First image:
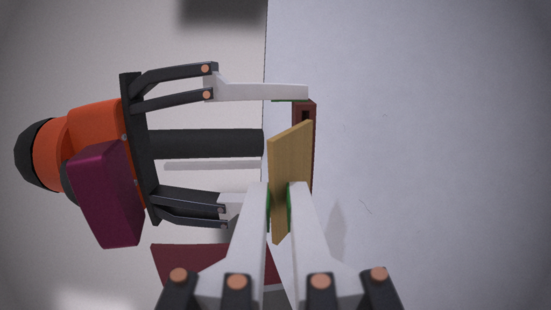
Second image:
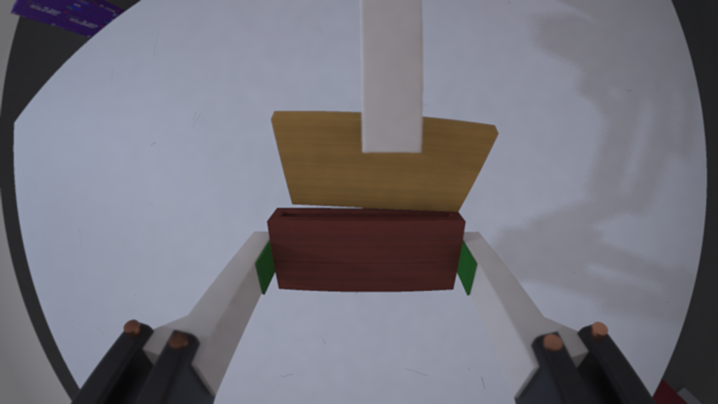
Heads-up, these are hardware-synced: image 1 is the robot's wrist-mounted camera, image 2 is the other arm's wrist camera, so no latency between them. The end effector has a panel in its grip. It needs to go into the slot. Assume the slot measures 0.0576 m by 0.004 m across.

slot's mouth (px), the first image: x=304, y=161
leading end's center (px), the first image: x=308, y=168
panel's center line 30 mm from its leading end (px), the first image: x=279, y=194
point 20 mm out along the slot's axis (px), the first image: x=309, y=177
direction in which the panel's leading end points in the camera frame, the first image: [0.56, -0.36, 0.75]
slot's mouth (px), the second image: x=366, y=213
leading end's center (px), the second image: x=377, y=204
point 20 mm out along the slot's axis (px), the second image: x=366, y=154
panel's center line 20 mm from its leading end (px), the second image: x=382, y=163
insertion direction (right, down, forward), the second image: [0.01, 0.93, 0.36]
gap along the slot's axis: 2.4 mm
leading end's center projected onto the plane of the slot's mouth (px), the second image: x=376, y=211
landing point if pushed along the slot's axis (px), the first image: x=308, y=166
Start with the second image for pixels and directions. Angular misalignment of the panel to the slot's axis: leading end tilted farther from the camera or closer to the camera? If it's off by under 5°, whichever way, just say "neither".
farther
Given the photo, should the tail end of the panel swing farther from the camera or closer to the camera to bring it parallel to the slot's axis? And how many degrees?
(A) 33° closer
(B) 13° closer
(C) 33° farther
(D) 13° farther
C
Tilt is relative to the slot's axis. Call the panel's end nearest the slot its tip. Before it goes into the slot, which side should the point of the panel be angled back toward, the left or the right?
It should be angled back toward the right.
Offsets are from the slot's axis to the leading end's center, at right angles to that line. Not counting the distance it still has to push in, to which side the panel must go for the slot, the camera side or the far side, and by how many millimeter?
To the camera side, 2.3 mm.
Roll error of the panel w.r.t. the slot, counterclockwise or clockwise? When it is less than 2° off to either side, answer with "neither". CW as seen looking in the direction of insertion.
neither
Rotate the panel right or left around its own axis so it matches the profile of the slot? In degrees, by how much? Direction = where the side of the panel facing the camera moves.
0°
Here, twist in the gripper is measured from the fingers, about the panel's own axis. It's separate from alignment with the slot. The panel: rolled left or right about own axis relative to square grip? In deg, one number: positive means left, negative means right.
-1
